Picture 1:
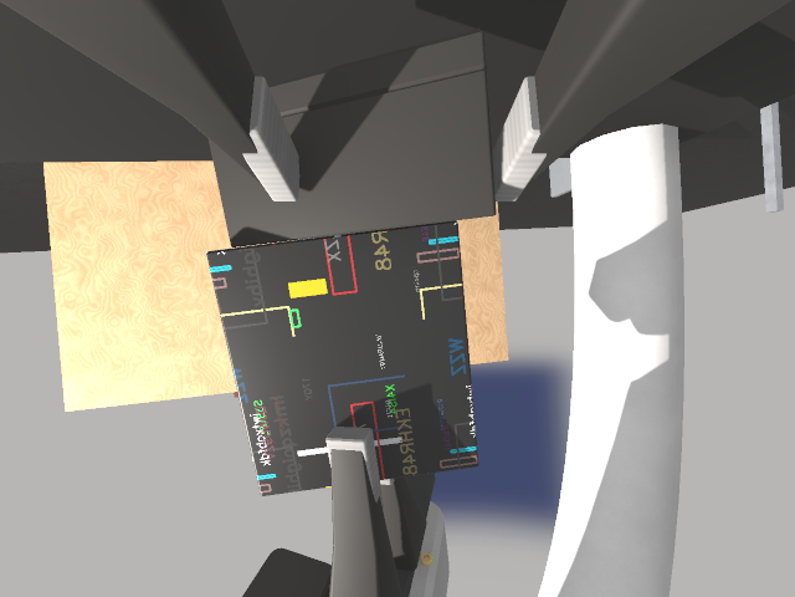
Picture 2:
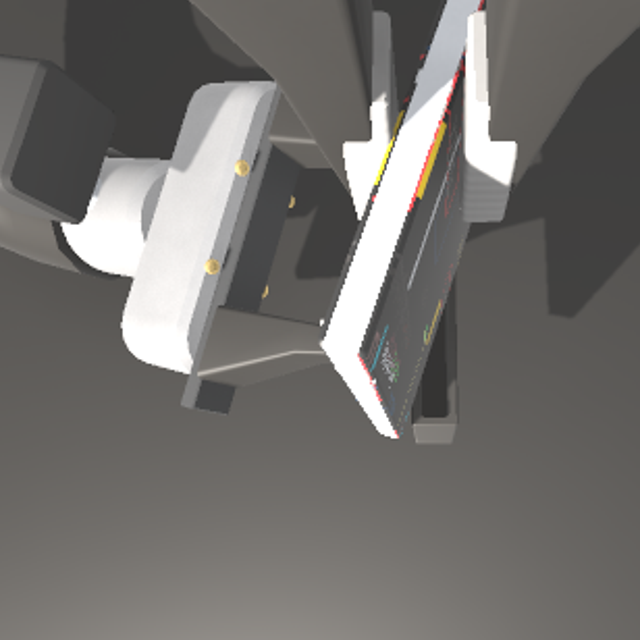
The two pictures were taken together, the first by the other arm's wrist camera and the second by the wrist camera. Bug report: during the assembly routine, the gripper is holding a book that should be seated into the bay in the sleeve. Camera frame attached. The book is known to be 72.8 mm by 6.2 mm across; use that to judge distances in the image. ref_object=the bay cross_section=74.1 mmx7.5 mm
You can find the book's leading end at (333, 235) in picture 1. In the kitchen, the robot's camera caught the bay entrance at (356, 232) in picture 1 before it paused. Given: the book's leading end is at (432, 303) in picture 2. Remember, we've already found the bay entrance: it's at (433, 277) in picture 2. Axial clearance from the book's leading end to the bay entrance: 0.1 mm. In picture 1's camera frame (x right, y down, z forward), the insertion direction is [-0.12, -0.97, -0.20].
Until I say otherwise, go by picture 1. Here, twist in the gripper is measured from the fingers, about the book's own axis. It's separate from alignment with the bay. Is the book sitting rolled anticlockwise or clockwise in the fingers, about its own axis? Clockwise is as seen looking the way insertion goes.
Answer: Clockwise
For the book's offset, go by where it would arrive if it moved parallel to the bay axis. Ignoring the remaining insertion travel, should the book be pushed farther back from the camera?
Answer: No.
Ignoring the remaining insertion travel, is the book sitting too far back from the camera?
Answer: Yes.
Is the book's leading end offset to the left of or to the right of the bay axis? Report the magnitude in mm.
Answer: Left, 7 mm
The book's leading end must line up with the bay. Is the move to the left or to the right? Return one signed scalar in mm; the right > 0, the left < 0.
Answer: 7
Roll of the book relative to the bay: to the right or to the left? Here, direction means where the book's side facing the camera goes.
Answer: Right
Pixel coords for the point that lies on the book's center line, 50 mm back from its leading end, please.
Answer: (357, 392)
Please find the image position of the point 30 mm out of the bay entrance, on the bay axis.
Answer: (370, 331)
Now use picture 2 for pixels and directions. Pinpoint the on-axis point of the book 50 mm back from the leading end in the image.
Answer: (432, 208)
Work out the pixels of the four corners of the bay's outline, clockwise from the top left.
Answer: (419, 151), (446, 151), (449, 417), (419, 417)
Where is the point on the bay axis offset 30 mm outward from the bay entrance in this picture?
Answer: (433, 224)
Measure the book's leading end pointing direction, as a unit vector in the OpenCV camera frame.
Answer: [-0.01, 0.21, 0.98]
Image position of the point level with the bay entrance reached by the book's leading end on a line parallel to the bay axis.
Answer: (432, 303)
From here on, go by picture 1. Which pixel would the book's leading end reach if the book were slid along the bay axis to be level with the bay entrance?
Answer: (333, 235)
